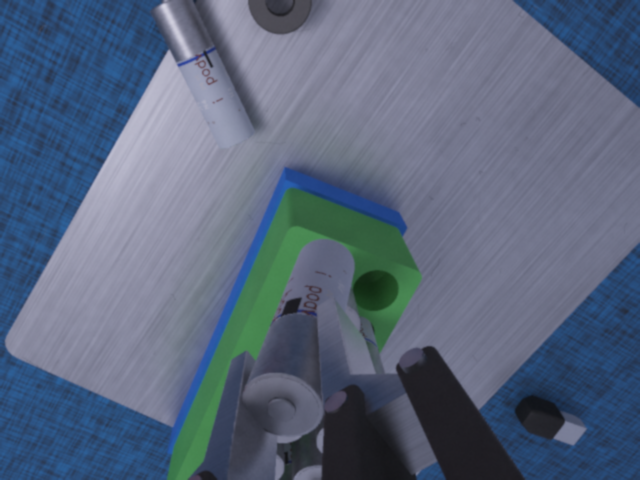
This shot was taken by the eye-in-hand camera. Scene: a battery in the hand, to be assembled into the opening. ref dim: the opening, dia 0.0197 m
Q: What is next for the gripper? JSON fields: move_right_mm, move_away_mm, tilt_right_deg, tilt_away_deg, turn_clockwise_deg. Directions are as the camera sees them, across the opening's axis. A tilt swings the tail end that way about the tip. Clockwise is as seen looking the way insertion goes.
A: {"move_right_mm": 14.6, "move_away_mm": 42.4, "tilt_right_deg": 14, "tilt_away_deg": 1, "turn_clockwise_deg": 0}
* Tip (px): (326,264)
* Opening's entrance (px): (375,290)
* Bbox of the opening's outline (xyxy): [352, 270, 398, 311]
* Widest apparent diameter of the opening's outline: 47 px
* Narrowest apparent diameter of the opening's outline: 40 px
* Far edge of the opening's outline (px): (380,310)
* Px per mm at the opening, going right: 2.4
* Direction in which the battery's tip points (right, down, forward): [0.16, -0.45, 0.88]
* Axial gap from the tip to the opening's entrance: 46.9 mm
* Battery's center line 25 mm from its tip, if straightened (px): (333,304)
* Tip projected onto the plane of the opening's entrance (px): (315,209)
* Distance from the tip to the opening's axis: 44.9 mm
